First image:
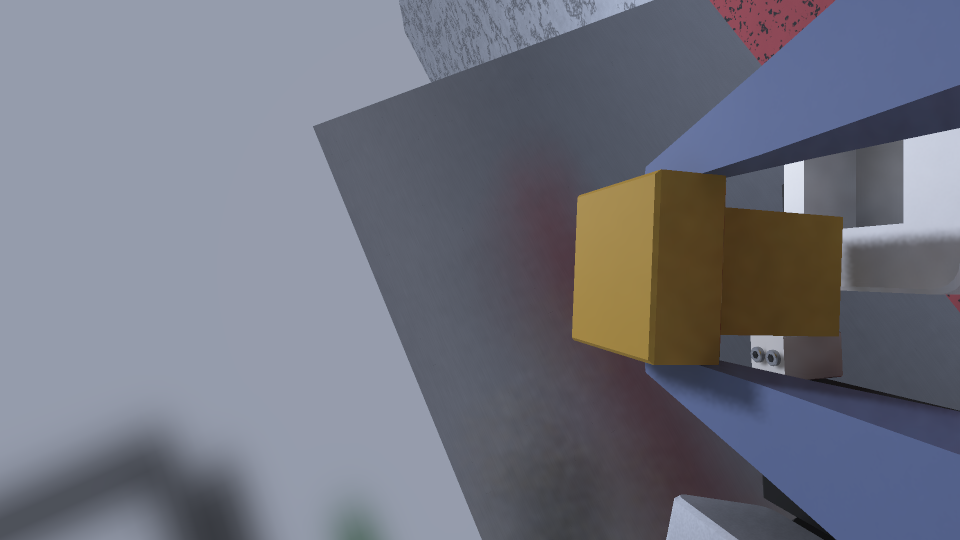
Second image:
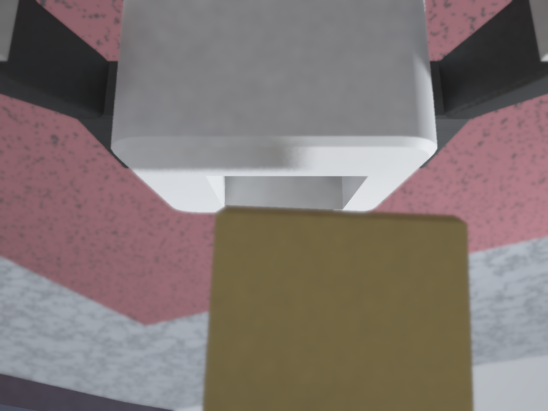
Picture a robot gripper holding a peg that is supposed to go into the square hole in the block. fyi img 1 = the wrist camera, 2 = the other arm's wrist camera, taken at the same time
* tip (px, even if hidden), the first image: x=795, y=276
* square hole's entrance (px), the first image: x=848, y=171
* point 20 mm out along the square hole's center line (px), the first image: x=790, y=168
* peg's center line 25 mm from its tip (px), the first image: x=725, y=272
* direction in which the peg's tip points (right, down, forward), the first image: [0.97, 0.04, 0.25]
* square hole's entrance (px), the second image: x=285, y=195
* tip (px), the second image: x=326, y=224
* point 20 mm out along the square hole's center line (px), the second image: x=285, y=277
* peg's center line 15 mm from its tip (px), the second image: x=324, y=315
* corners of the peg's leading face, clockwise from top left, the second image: x=226, y=205, x=454, y=214, x=392, y=237, x=242, y=231
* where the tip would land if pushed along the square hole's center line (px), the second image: x=324, y=153
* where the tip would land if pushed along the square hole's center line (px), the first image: x=831, y=276
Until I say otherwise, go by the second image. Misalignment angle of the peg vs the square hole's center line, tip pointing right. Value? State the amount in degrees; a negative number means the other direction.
3
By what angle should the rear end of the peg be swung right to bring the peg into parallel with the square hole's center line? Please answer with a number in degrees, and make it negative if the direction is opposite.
3
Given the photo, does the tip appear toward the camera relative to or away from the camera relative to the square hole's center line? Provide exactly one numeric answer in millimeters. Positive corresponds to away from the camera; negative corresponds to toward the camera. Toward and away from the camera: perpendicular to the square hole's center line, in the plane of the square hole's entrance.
-30.9
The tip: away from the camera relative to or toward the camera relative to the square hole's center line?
toward
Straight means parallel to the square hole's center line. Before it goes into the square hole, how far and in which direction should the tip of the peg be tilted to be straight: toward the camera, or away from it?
2° away from the camera
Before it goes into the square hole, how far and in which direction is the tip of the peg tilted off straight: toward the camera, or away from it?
2° toward the camera
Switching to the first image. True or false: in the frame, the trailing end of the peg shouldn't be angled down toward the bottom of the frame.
False
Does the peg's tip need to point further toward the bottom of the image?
No
